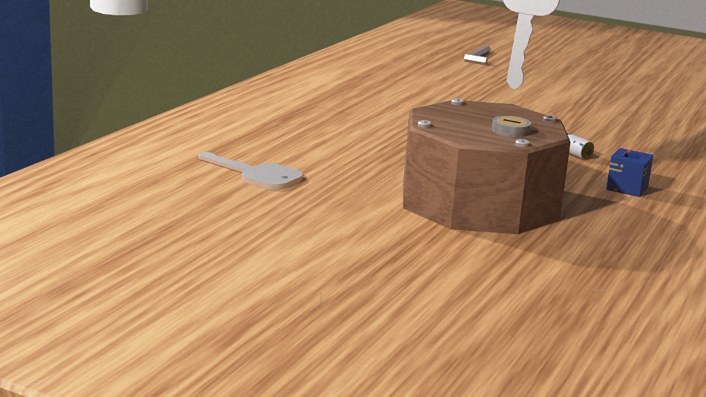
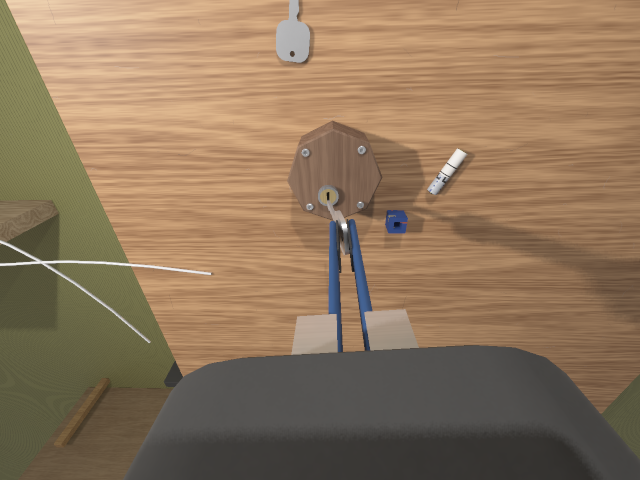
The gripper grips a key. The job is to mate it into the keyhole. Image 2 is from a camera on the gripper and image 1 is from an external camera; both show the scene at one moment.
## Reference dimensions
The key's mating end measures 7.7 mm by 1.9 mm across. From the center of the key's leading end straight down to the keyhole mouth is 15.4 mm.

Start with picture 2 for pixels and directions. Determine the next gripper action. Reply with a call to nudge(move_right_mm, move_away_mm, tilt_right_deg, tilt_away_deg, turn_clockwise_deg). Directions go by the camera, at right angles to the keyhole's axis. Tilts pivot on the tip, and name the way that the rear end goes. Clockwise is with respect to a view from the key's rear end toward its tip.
nudge(0.0, 0.9, -11, 0, 4)
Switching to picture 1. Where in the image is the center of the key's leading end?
[513, 88]
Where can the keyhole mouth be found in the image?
[512, 121]
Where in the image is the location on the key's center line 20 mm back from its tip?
[522, 44]
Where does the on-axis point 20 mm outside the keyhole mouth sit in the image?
[517, 79]
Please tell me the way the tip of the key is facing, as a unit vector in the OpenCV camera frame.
[-0.16, 0.97, 0.19]
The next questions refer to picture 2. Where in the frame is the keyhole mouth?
[328, 196]
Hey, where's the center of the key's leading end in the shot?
[328, 203]
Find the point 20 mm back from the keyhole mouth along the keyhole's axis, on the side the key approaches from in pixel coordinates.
[328, 206]
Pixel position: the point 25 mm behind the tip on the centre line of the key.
[334, 217]
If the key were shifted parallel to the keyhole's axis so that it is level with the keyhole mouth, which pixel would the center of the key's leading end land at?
[328, 195]
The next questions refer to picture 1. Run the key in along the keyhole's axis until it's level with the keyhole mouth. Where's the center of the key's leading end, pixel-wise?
[510, 120]
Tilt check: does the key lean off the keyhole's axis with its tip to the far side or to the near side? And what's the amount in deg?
11° to the near side
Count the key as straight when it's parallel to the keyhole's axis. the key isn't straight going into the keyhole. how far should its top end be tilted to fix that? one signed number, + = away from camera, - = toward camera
-11°
